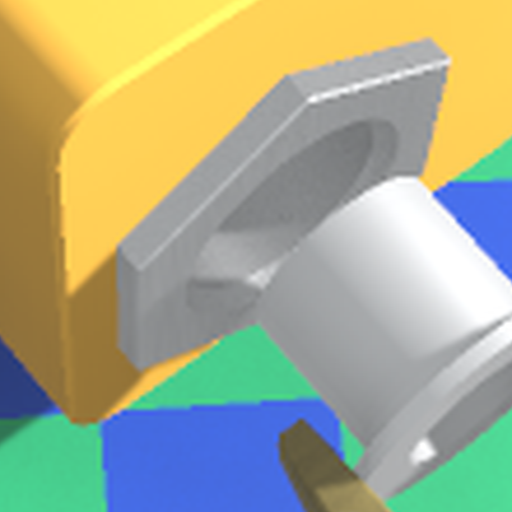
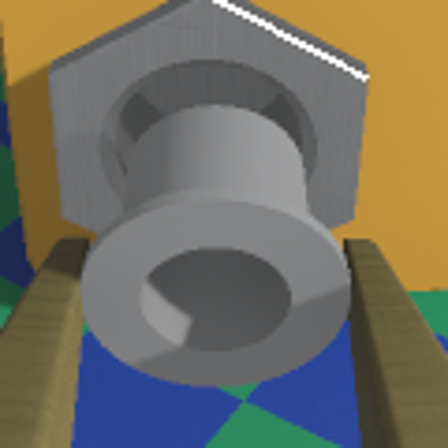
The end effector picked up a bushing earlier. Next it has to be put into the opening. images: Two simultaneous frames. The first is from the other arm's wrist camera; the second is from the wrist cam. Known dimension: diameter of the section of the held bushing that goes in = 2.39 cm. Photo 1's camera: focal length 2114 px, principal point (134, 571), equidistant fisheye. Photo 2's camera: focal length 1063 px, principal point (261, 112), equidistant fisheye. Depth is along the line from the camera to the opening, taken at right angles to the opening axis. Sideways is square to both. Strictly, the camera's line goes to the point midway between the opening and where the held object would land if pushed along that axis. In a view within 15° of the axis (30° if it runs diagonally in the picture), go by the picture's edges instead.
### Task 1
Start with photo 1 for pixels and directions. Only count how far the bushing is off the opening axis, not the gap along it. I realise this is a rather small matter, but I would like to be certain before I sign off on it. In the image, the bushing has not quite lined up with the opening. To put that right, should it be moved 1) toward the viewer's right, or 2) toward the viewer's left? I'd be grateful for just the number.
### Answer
2

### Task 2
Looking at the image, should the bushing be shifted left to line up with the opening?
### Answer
Yes

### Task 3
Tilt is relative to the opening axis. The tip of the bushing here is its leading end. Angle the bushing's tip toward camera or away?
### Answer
away
